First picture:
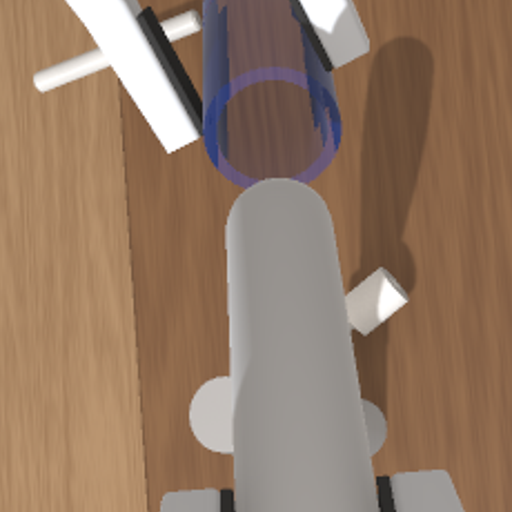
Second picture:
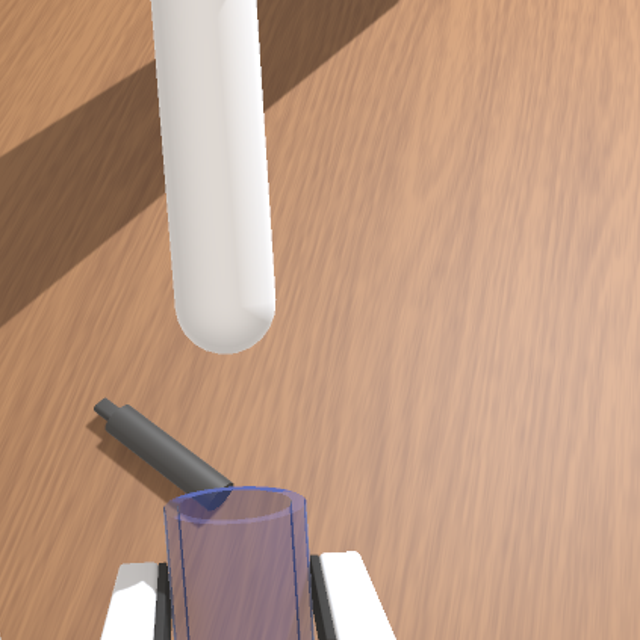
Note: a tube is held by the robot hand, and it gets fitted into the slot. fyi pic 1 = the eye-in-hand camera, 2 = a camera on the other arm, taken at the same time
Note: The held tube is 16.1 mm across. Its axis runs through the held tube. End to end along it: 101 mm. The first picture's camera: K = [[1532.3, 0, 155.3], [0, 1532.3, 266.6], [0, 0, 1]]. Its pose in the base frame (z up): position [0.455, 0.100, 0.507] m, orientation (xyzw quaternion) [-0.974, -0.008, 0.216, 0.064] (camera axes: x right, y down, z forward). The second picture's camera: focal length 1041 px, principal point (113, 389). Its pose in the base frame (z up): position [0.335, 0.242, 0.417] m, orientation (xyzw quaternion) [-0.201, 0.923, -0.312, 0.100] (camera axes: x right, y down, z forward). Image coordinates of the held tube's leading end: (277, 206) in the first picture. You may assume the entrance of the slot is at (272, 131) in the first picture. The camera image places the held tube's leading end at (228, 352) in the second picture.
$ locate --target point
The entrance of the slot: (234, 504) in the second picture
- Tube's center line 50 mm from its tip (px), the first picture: (294, 389)
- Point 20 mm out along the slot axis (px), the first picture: (277, 184)
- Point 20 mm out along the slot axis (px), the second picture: (225, 384)
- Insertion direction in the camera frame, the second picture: [0.09, 0.99, 0.14]
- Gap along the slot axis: 25 mm
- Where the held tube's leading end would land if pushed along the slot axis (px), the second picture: (239, 502)
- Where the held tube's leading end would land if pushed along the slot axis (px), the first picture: (270, 138)

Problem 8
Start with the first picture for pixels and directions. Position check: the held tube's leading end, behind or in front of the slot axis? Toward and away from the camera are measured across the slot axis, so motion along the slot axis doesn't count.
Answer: Behind

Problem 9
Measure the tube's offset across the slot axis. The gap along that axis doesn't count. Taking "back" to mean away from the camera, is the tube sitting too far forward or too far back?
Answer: too far back

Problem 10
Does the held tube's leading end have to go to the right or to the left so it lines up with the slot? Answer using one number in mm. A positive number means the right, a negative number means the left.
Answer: 0

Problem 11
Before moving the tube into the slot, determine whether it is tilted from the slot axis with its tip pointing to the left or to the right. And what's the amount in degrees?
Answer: 0°

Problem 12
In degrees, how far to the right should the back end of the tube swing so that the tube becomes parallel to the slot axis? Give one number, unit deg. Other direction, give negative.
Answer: 0

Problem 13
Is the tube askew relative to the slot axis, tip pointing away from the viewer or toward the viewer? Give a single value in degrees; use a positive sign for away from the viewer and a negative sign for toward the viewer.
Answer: 0

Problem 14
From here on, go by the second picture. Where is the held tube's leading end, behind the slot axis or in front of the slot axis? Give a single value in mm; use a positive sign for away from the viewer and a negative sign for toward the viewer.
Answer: +1

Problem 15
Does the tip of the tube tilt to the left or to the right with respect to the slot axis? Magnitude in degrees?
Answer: 0°
